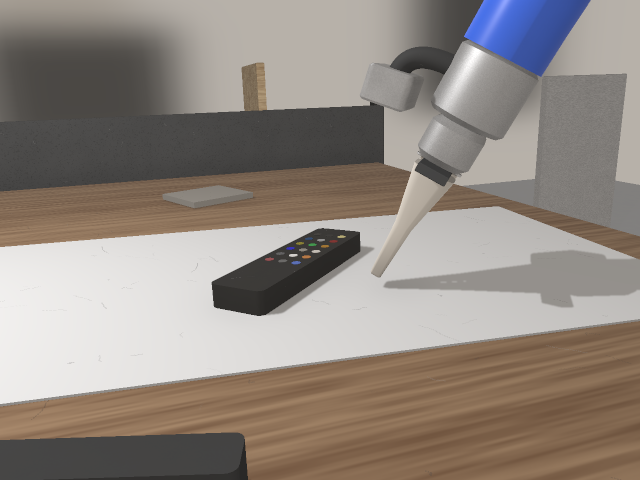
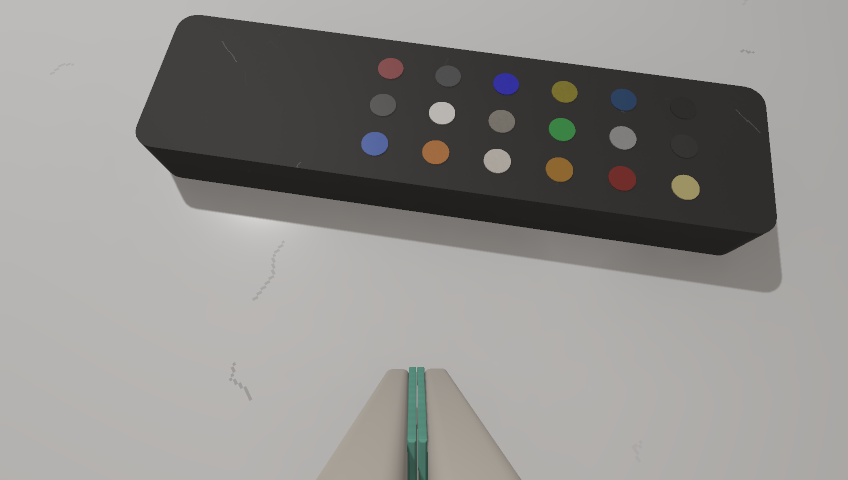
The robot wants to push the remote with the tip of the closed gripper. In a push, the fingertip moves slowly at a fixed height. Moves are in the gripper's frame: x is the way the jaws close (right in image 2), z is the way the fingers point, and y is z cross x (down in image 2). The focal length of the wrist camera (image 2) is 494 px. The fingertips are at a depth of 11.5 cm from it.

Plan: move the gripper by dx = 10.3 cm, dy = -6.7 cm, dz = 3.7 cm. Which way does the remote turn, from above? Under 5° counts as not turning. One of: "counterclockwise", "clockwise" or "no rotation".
counterclockwise
